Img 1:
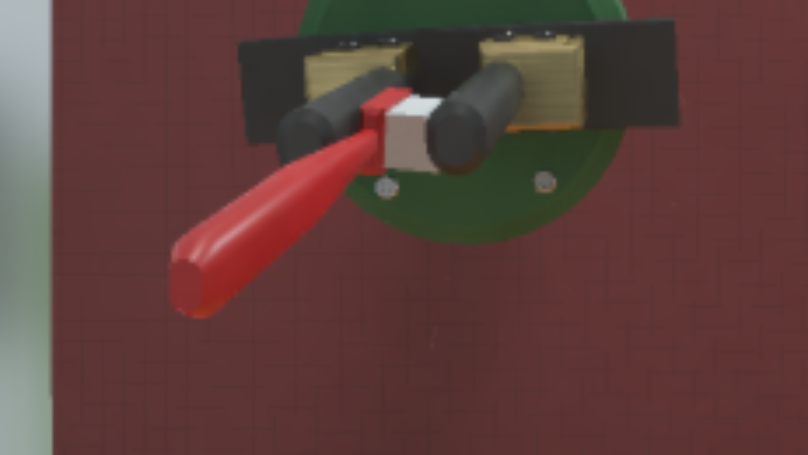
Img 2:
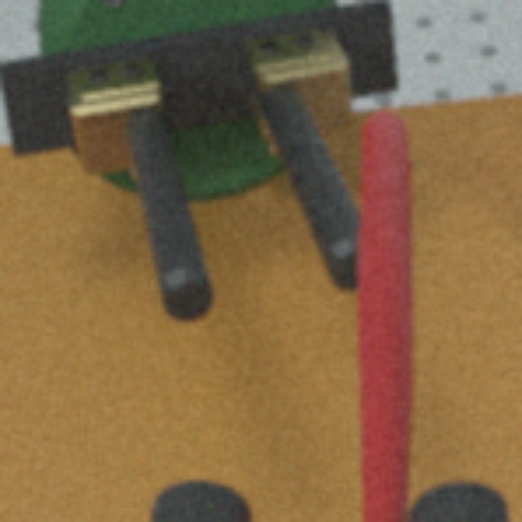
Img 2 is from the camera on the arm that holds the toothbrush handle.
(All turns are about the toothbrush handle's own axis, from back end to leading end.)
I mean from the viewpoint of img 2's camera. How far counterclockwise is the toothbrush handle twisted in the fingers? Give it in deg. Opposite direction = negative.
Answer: 8
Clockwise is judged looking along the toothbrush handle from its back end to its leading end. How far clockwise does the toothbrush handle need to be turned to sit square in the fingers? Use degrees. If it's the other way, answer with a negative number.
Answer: 8
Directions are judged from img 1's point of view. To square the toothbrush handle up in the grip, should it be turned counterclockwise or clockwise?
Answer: Counterclockwise
